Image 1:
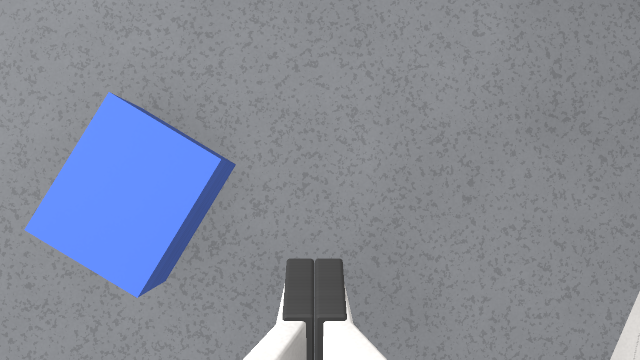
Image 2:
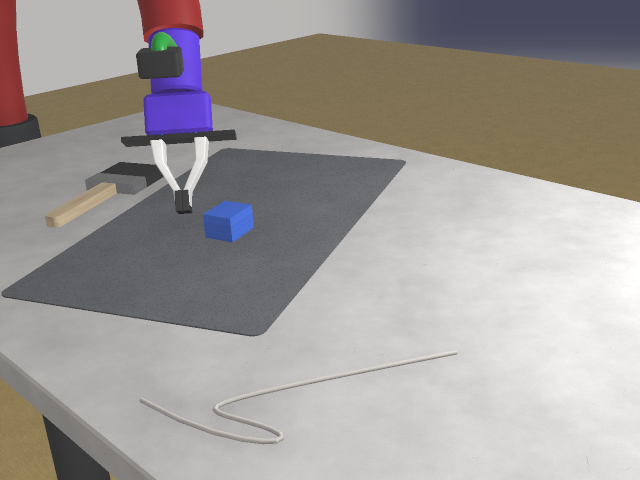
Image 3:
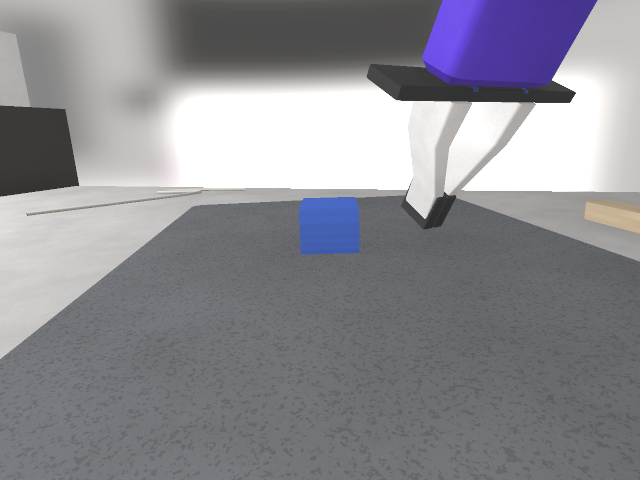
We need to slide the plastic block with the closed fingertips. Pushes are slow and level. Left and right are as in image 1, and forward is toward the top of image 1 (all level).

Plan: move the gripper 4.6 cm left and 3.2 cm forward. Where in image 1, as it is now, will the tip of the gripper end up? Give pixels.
(137, 172)

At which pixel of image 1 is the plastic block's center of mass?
(139, 194)

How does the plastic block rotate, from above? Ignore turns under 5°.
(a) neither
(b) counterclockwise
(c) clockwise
b

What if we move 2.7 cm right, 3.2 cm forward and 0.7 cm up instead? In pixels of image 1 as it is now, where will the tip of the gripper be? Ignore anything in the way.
(422, 169)

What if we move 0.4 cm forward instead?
(314, 279)

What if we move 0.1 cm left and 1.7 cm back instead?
(309, 357)
